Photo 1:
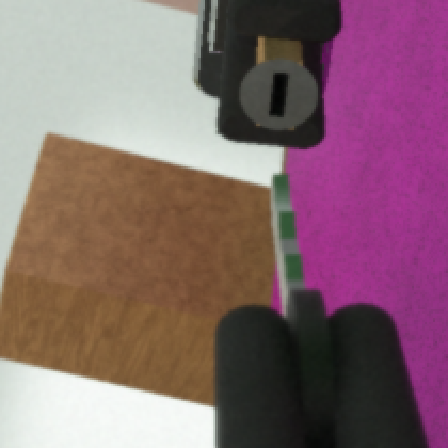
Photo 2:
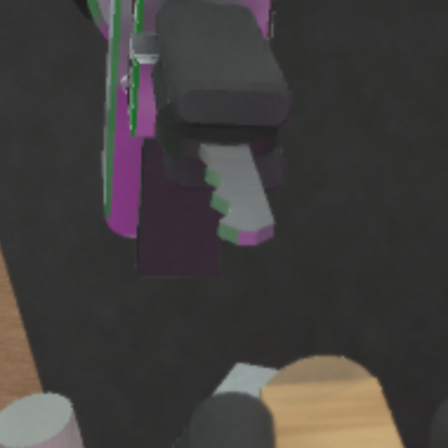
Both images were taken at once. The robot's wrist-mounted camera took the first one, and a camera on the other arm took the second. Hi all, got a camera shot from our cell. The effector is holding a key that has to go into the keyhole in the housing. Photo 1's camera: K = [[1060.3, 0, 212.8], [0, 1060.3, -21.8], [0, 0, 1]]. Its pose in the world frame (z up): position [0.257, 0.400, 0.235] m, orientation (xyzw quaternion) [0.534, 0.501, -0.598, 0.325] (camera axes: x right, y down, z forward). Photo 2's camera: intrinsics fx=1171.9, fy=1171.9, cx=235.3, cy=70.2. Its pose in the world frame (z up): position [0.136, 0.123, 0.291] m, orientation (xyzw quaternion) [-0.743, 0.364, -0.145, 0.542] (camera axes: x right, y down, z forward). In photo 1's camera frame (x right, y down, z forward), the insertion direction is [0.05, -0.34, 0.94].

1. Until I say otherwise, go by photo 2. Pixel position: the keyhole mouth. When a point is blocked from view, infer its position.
(318, 408)

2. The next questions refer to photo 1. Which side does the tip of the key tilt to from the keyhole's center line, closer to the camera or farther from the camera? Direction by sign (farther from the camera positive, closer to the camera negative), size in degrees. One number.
-1

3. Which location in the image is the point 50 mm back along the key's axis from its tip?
(313, 431)

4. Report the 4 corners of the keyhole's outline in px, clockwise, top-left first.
(273, 71), (289, 73), (283, 117), (268, 115)

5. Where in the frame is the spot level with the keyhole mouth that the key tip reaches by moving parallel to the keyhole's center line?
(276, 79)

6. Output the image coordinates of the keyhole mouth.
(278, 94)

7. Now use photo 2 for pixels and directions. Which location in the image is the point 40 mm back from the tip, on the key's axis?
(218, 136)

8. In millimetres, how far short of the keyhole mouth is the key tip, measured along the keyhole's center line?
38 mm

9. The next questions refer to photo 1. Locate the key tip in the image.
(278, 185)

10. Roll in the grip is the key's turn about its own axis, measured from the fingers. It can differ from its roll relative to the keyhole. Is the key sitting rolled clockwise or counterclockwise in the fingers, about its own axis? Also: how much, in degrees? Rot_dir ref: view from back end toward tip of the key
0°

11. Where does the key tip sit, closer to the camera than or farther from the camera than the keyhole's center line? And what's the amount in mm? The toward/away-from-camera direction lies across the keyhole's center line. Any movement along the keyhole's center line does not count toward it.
Closer, 3 mm

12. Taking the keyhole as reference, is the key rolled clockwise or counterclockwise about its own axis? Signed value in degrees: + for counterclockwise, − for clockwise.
+5

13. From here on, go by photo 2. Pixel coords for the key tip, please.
(247, 237)

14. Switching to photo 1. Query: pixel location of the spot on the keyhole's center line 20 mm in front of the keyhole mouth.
(280, 146)

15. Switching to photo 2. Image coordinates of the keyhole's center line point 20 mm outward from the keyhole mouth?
(289, 311)

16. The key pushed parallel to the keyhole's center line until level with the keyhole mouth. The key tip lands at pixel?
(292, 405)

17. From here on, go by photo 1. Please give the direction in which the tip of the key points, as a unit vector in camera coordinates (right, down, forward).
[-0.02, -0.35, 0.94]

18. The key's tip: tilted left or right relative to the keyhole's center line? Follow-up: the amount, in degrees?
Left, 4°

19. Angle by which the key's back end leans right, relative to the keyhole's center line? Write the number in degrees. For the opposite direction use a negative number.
+4
